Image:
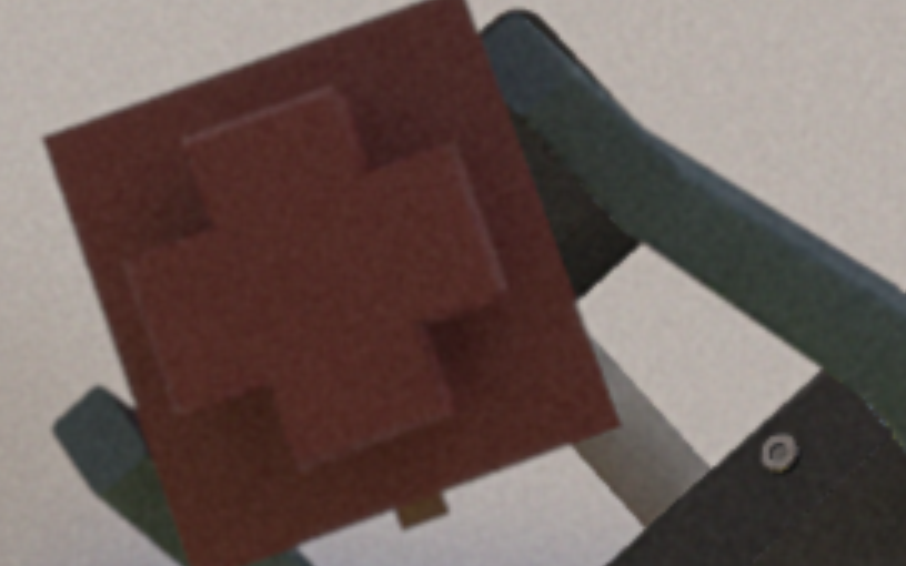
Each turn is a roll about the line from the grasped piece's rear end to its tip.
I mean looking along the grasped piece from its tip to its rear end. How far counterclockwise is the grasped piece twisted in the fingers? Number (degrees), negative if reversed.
-22
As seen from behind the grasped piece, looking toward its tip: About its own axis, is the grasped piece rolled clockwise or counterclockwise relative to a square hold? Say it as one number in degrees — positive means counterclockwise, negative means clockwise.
+22
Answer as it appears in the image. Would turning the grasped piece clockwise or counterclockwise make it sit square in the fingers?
counterclockwise
